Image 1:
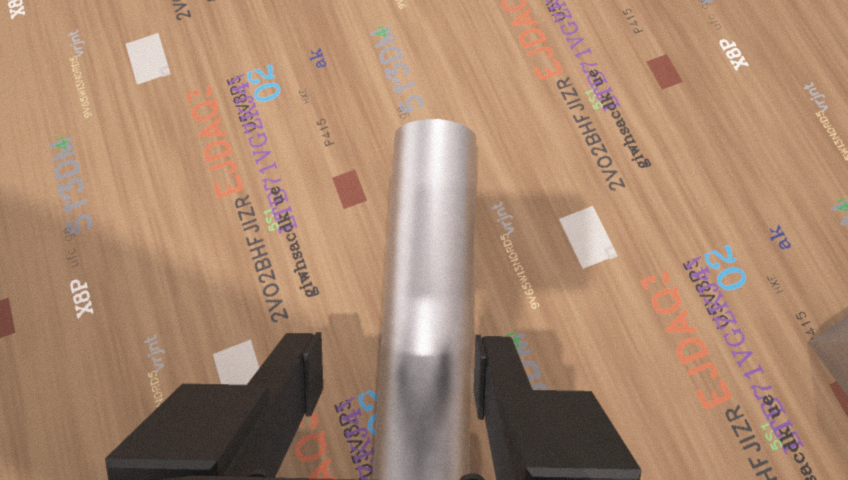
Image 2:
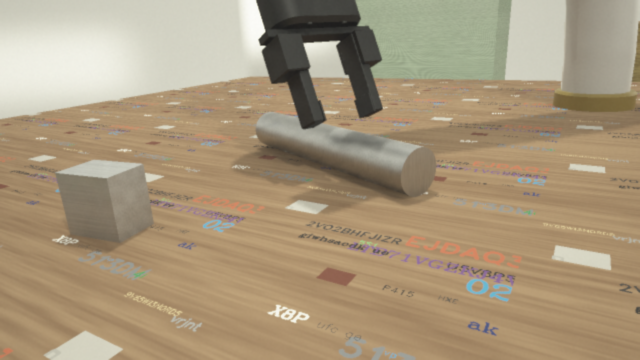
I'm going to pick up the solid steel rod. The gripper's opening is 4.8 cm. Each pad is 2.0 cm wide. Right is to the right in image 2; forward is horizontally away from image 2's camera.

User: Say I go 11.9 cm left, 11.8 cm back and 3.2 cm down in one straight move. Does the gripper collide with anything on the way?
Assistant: Yes.
